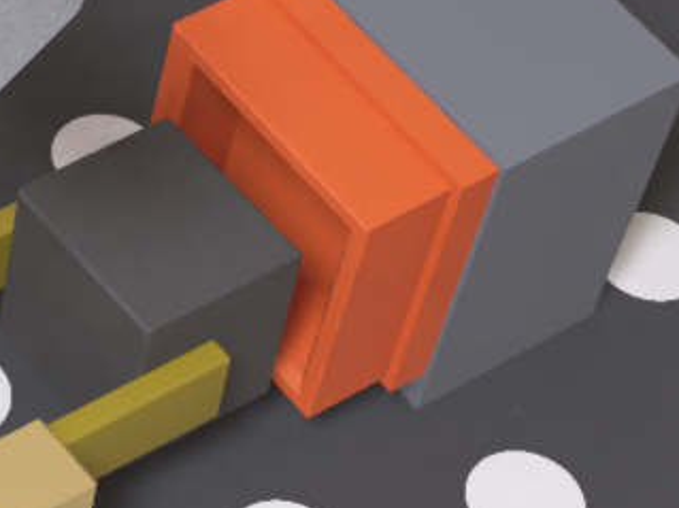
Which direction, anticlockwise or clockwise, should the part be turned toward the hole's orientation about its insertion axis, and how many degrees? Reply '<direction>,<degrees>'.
clockwise,2.4
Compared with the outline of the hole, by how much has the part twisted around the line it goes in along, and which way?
Anticlockwise, 2.4°.
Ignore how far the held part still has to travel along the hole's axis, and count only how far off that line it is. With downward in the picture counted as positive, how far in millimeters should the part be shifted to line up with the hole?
-3.0 mm
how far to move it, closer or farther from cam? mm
closer, 4.7 mm
